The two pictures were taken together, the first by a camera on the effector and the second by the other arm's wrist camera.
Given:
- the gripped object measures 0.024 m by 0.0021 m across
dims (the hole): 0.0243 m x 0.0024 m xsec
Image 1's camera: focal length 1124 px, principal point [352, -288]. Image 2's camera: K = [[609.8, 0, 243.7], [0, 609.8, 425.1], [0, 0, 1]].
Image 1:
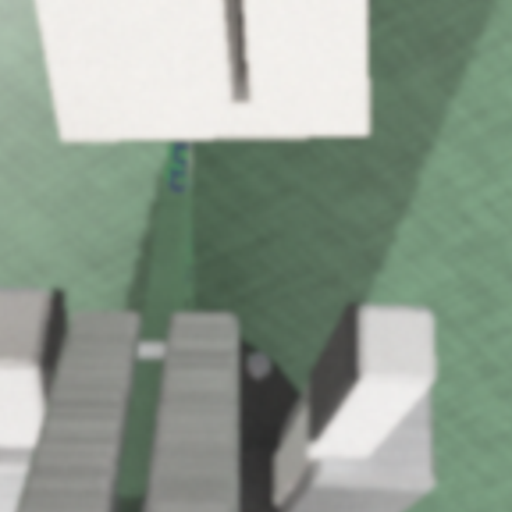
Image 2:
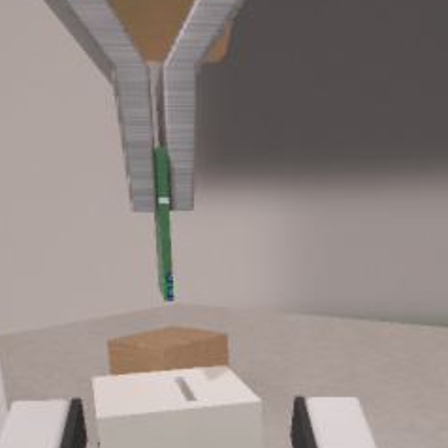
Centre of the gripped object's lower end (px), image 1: [182, 220]
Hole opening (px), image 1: [235, 30]
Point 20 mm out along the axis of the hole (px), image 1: [220, 167]
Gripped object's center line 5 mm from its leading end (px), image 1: [176, 264]
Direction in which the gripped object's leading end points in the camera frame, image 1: [-0.03, -0.47, 0.88]
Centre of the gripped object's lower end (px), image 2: [165, 294]
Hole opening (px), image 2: [184, 388]
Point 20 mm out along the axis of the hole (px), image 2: [180, 311]
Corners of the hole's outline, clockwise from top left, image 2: [173, 377], [182, 376], [197, 400], [188, 401]
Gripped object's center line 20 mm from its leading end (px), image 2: [161, 207]
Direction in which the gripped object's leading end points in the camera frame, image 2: [0.01, 0.94, 0.33]
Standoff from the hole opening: 24.6 mm
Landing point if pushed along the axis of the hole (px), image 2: [172, 391]
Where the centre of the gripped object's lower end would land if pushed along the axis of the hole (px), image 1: [207, 44]

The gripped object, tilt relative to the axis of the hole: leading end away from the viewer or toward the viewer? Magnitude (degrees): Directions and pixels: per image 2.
0°

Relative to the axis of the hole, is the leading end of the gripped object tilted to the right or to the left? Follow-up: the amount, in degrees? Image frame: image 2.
1° left

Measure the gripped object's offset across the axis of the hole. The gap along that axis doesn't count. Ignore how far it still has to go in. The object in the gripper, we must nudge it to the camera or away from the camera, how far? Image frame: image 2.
Away from the camera, 2.6 mm.

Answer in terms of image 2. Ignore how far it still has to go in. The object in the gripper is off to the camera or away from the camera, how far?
To the camera, 2.6 mm.

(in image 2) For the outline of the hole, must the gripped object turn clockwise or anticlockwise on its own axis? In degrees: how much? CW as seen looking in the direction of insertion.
4° anticlockwise

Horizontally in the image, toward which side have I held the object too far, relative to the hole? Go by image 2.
The left.

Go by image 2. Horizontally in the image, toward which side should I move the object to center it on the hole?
The right.
